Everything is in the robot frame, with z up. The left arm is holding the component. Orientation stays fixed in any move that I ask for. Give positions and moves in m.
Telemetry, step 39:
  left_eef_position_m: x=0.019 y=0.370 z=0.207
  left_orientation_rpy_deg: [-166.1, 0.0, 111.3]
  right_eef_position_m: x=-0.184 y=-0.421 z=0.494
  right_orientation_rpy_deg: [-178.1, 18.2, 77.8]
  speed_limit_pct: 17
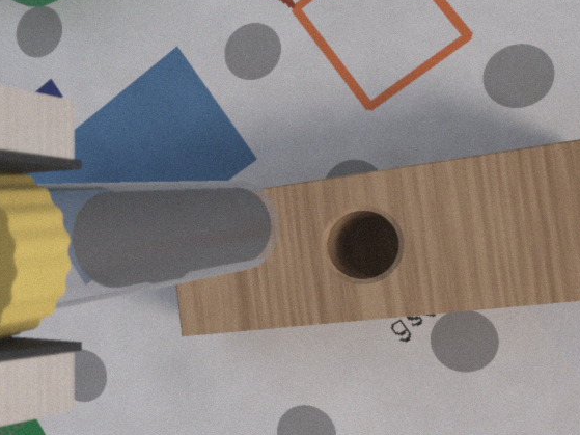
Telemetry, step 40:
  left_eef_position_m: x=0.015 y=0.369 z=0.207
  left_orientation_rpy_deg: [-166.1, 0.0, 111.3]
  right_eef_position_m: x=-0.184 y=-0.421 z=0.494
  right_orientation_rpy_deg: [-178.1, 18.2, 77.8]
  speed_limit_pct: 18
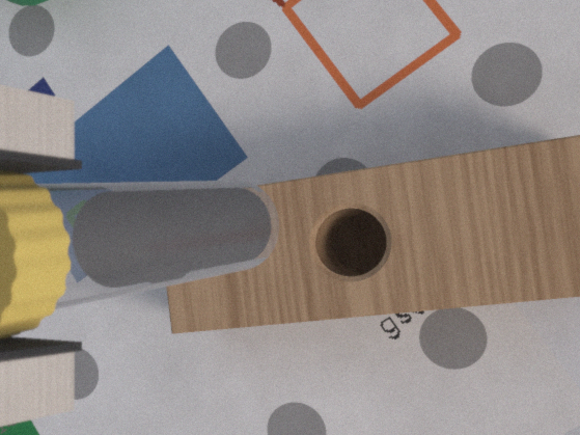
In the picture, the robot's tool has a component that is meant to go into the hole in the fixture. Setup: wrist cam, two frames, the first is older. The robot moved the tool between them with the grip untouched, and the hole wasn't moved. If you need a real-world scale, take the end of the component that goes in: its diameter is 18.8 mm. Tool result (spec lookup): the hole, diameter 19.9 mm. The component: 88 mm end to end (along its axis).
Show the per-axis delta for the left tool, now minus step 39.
x=-0.004 y=-0.001 z=0.000
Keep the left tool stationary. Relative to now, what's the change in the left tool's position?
x=0.000 y=0.000 z=0.000
